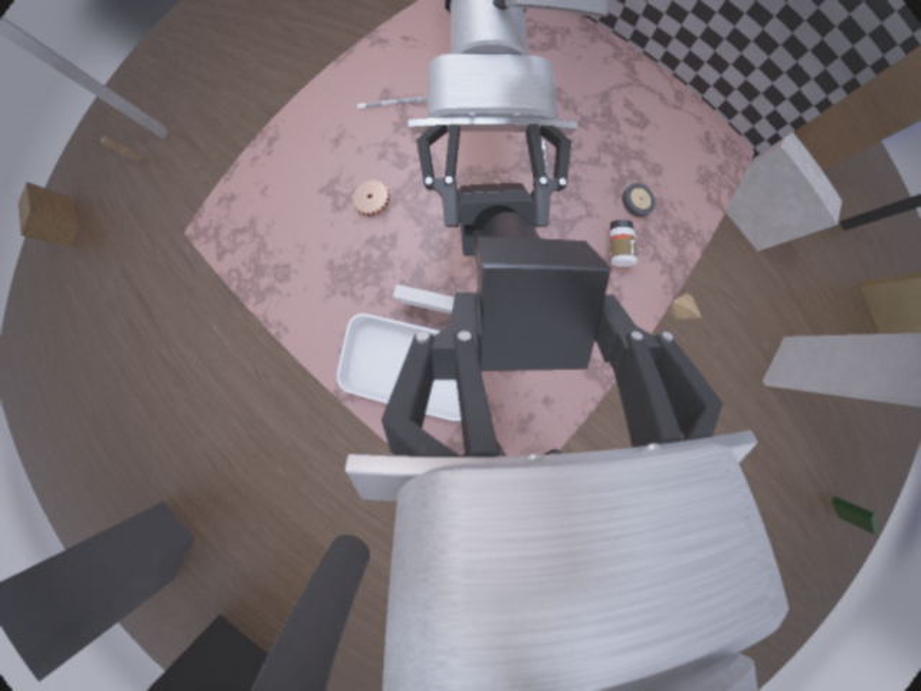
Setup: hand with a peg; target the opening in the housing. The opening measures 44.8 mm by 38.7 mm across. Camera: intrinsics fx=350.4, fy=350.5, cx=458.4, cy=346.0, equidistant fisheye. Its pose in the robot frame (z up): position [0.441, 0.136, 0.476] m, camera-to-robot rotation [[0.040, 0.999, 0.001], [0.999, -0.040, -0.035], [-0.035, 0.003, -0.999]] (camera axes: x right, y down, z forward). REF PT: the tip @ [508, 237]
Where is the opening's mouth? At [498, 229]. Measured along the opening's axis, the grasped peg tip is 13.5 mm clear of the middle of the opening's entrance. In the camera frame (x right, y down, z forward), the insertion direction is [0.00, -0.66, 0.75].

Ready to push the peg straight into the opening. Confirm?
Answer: Not yet. Swing the peg's back end 5° away from the camera, pivoting on its tip. Roll it 4° counterclockwise, as seen from its back end. Shift the peg 5.7 mm left and 2.4 mm towards the camera. Then slide it straight in.

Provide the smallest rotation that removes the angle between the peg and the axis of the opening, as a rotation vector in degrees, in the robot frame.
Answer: [0, 5, 0]

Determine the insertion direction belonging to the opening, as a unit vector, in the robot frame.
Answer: [-0.66, 0.00, -0.76]

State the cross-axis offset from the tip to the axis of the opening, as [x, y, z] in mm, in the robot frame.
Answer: [-0.7, -6.1, 0.6]

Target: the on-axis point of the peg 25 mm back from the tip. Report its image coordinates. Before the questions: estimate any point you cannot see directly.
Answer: [513, 249]

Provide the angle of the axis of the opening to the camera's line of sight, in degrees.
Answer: 23

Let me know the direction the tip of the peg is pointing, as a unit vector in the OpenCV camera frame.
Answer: [0.00, -0.59, 0.81]

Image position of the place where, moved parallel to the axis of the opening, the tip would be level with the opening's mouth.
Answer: [506, 230]

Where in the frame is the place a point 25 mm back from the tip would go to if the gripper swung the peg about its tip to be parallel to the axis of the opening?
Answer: [513, 252]
